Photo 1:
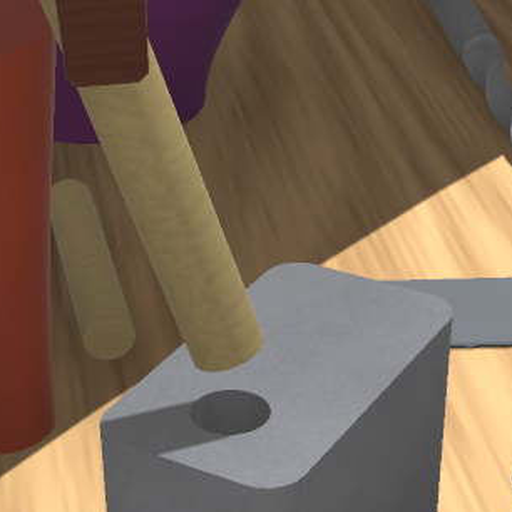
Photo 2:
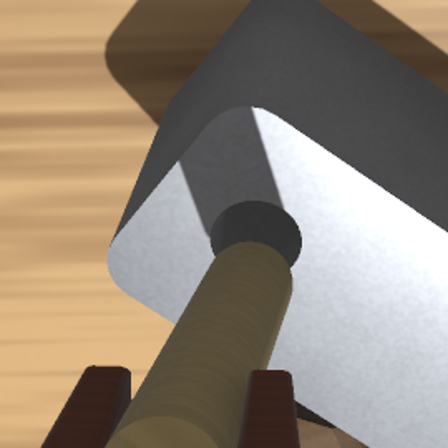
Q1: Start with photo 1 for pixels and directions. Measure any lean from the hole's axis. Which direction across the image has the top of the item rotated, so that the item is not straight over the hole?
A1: Left
